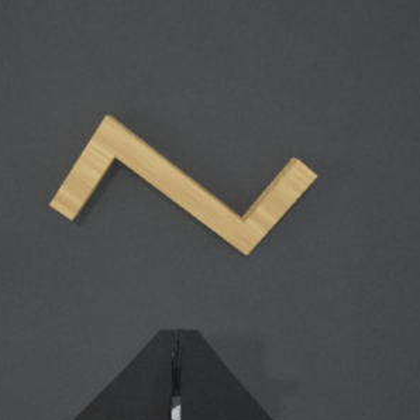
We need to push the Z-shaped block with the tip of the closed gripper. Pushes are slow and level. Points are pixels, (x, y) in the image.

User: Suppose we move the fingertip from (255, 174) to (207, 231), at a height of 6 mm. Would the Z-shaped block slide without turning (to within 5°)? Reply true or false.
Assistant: false
